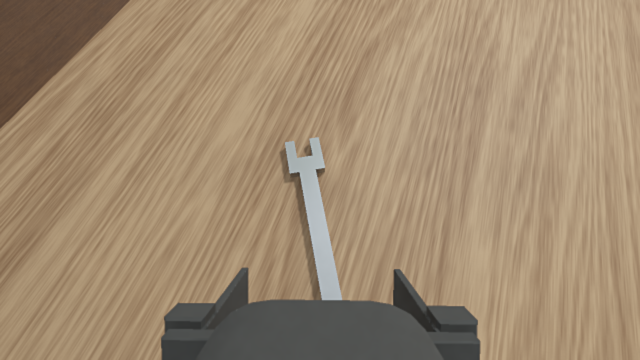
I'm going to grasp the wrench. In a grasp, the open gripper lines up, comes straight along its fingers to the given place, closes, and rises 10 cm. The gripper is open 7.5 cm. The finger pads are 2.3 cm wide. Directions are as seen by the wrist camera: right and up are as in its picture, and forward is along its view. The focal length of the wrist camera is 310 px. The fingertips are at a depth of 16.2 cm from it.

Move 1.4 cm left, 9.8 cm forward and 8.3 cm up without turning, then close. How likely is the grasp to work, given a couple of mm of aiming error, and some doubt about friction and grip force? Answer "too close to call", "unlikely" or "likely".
too close to call

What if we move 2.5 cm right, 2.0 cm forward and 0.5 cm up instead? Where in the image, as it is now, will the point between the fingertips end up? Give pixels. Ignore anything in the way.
(363, 268)

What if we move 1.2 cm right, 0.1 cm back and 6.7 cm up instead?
(343, 160)

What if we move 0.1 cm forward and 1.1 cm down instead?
(320, 309)

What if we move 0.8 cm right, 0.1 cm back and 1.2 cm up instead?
(337, 266)

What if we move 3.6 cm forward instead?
(320, 269)

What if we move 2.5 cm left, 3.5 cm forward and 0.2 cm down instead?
(280, 272)
